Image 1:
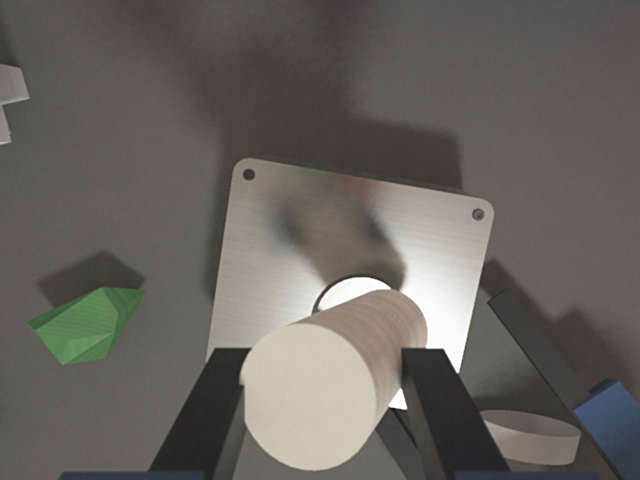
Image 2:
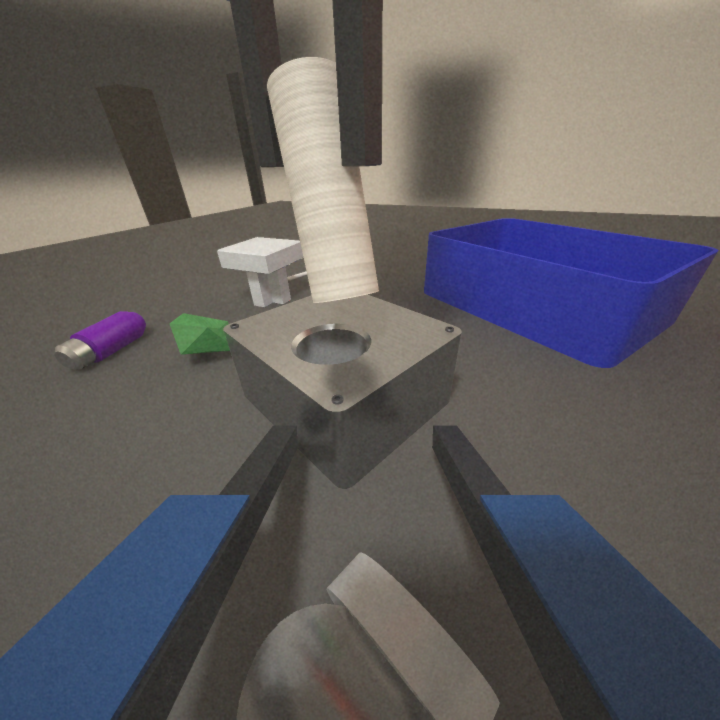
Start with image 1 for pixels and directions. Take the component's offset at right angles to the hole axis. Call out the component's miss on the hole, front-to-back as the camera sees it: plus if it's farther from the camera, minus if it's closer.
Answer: -3 mm
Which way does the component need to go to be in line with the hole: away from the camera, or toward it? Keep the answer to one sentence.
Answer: It needs to go away from the camera.
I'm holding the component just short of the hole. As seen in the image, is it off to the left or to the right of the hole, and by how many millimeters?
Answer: To the right, 7 mm
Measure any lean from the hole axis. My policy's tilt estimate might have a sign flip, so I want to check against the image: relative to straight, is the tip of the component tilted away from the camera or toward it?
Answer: The tip is tilted away from the camera.
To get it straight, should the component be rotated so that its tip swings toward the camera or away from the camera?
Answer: Toward the camera
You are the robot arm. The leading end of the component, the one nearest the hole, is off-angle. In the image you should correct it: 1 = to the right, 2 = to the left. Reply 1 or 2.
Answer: 2
